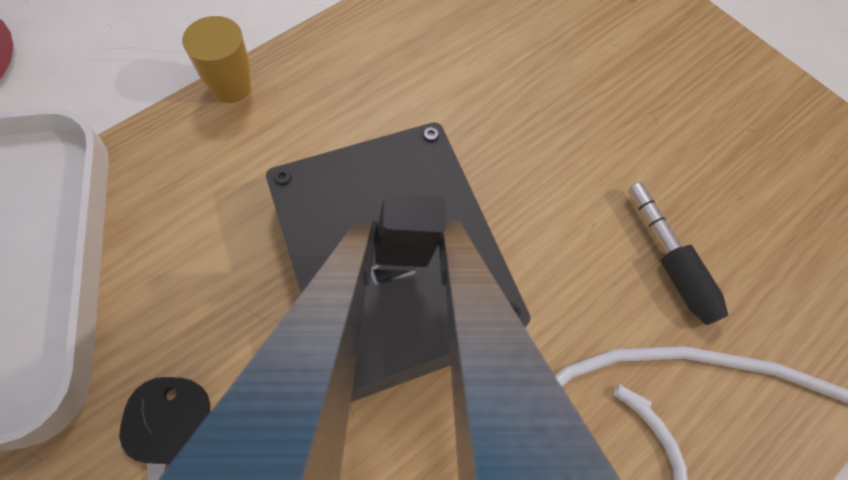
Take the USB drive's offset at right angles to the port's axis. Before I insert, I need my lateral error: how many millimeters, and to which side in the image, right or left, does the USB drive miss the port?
1.5 mm, right

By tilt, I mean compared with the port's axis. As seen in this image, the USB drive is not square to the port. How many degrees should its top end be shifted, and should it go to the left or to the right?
6 degrees, to the left

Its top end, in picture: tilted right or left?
right

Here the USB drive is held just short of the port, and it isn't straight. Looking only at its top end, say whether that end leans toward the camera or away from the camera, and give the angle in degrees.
Toward the camera, 4°

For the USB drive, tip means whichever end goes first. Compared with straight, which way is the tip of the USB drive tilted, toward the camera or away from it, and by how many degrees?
Away from the camera, 4°

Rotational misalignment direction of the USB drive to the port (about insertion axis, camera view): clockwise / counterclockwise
clockwise

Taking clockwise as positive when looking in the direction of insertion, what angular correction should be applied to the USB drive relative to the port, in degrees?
-20°

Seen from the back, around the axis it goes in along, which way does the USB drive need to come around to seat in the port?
Counterclockwise
